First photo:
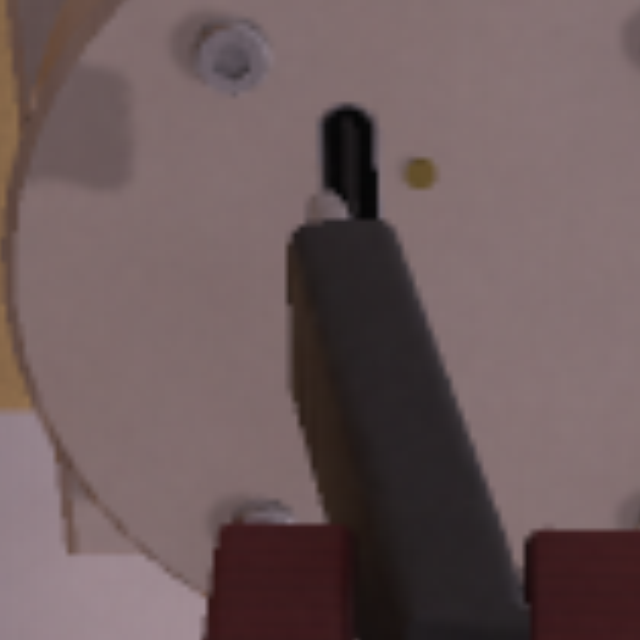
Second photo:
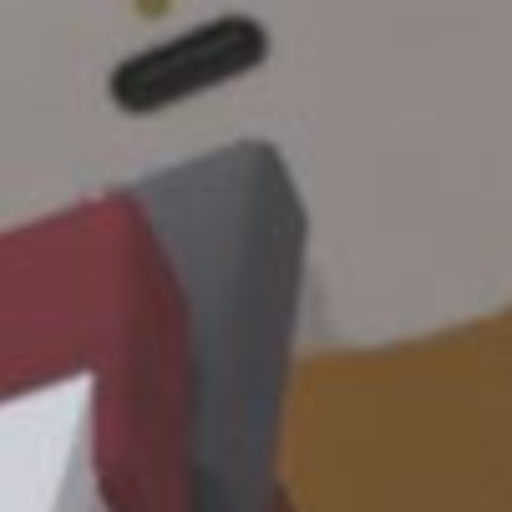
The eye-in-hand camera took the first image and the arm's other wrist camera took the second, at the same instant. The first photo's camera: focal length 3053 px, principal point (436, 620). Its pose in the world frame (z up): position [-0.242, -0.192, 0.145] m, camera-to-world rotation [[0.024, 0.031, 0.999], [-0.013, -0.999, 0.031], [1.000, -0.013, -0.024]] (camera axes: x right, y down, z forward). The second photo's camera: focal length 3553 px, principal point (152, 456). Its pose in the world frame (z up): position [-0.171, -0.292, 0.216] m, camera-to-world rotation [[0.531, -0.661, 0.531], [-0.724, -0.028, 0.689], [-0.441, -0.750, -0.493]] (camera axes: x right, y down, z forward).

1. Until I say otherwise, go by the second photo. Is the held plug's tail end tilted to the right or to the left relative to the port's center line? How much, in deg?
Left, 5°
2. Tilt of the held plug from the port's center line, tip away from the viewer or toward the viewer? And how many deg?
Away, 10°
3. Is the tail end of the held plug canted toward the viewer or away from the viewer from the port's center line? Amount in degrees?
Toward, 10°
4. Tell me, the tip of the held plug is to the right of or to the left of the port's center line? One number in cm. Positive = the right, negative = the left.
0.0
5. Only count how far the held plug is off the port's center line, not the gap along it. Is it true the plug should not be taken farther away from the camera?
Yes
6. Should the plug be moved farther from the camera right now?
No
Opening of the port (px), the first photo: (350, 174)
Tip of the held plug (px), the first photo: (324, 253)
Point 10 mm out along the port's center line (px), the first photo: (344, 247)
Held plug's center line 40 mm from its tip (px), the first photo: (439, 620)
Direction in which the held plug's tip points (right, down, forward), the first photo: [-0.17, -0.55, 0.82]
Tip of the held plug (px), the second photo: (197, 176)
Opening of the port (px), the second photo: (187, 64)
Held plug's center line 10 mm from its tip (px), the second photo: (182, 242)
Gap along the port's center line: 1.1 cm
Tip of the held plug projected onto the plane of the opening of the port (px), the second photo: (197, 81)
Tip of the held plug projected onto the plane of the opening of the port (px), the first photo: (331, 174)
